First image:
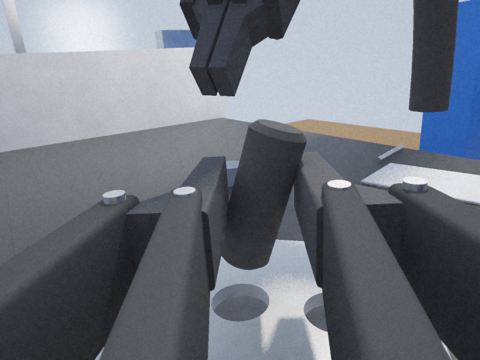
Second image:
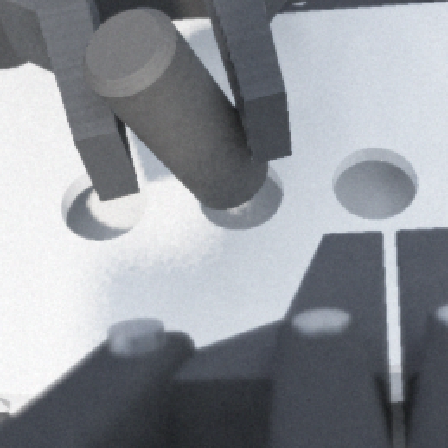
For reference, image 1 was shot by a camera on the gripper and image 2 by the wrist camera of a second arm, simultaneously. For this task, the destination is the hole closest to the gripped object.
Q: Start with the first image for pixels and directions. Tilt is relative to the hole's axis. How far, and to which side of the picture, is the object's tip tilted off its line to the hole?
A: 17° to the left
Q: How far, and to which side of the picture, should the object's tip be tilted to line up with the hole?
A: 17° to the right
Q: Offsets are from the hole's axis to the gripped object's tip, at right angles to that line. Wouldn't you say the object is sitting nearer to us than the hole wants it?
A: No
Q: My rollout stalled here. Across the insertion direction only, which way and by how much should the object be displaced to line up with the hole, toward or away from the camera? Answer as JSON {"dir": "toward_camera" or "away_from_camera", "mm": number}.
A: {"dir": "toward_camera", "mm": 4.4}
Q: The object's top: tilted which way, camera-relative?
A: Toward the camera.
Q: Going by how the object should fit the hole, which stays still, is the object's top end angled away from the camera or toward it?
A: The top end is angled 2 degrees toward the camera.
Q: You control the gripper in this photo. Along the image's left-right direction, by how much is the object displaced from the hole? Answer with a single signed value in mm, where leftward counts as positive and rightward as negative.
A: -1.6 mm
